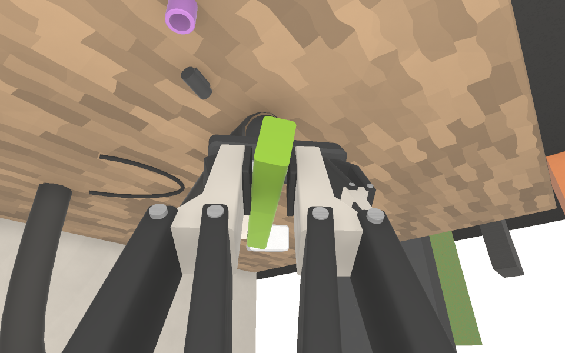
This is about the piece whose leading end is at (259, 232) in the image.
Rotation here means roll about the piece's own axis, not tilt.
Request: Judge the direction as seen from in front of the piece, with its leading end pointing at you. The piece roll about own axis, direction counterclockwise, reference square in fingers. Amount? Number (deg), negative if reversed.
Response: 9

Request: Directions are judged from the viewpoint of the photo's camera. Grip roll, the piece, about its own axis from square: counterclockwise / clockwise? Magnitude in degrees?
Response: clockwise, 9°
